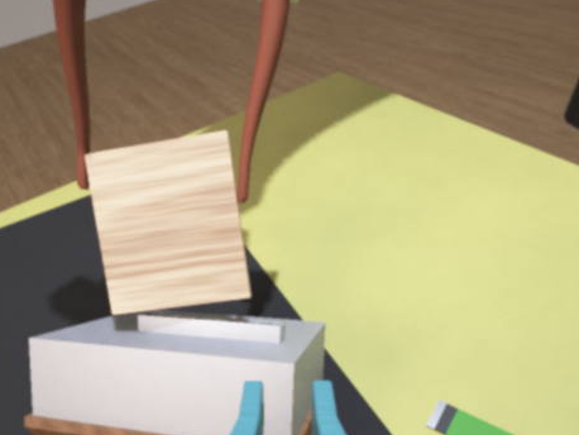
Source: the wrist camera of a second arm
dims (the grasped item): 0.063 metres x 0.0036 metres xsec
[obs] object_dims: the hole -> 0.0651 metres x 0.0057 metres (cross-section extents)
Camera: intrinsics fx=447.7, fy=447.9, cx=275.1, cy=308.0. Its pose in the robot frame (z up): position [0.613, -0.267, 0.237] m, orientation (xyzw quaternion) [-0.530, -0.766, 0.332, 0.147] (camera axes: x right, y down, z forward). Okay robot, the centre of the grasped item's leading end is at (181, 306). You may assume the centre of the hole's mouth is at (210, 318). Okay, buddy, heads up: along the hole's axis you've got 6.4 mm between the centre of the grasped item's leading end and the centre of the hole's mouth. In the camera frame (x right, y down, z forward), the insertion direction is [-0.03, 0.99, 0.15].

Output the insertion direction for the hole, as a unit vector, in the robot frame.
[0.63, 0.13, -0.76]
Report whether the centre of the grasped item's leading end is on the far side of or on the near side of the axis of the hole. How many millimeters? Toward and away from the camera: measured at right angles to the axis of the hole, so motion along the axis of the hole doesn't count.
Unclear from this view: somewhere between 10 mm to the near side and 4 mm to the far side. A closer look or another angle would help.
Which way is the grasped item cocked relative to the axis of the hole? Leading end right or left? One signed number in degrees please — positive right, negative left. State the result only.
9
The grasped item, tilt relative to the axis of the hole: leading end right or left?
Right
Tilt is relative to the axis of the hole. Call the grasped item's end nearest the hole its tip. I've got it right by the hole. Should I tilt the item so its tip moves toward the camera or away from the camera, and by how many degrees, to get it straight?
Tip away from the camera, 4°
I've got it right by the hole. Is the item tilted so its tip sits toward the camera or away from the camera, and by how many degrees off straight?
Tip toward the camera, 4°
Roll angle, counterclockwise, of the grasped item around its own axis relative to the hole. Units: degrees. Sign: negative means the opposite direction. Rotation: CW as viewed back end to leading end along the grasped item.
8
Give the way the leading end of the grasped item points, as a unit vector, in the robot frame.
[0.59, 0.29, -0.75]
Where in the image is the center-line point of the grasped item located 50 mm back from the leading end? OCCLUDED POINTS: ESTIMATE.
(163, 191)
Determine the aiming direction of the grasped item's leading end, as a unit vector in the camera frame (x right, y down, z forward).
[0.13, 0.98, 0.11]
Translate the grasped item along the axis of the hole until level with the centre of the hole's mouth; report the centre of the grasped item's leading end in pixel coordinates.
(181, 320)
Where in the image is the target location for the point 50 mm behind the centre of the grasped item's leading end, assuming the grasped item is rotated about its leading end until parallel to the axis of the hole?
(181, 190)
